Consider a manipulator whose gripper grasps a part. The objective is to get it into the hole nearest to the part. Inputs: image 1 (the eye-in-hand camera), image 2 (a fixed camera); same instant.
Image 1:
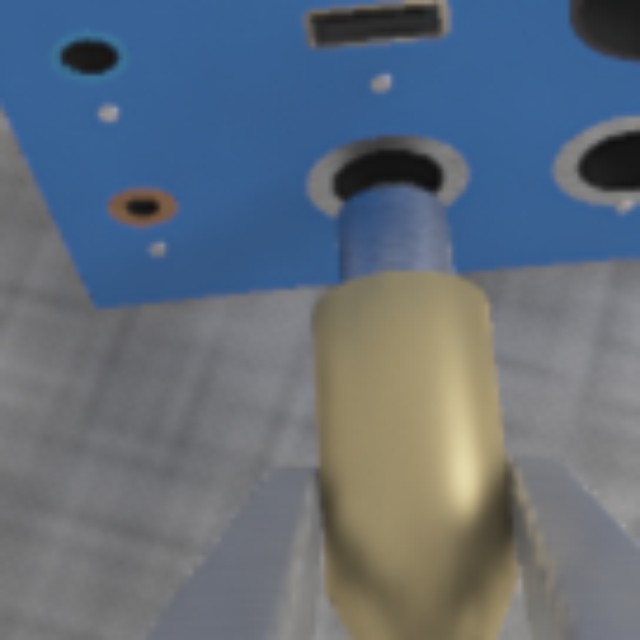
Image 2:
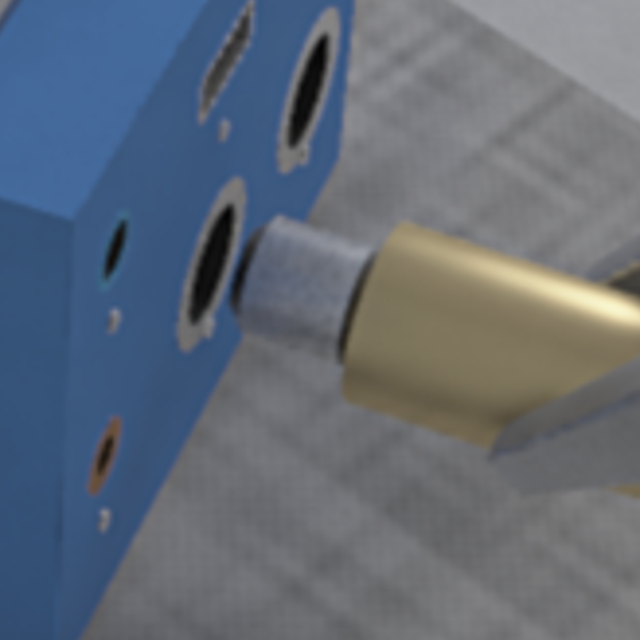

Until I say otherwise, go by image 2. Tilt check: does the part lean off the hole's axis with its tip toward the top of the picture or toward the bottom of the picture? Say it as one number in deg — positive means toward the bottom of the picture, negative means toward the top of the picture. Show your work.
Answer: Tip at (245, 269)
30 mm back along its center line: (527, 361)
If it were straight, that would be at (529, 358)
The difference has a component of 4.0 px toward the bottom of the picture
At about 10.22 px/mm, that's 4.0 / 10.22 = 0.4 mm
Its rear end leans asin(0.4 / 30) = 1° that way, so its tip points toward the top of the picture
Answer: -1
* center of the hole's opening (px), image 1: (388, 181)
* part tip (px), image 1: (390, 203)
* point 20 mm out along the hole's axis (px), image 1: (405, 338)
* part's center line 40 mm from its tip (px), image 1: (418, 547)
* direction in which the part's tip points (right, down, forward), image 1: [-0.05, -0.93, 0.36]
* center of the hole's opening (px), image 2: (211, 264)
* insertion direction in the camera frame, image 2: [-0.95, -0.29, 0.14]
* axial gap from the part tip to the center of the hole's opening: 3.6 mm
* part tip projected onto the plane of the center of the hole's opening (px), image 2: (211, 258)
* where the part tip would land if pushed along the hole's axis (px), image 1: (387, 177)
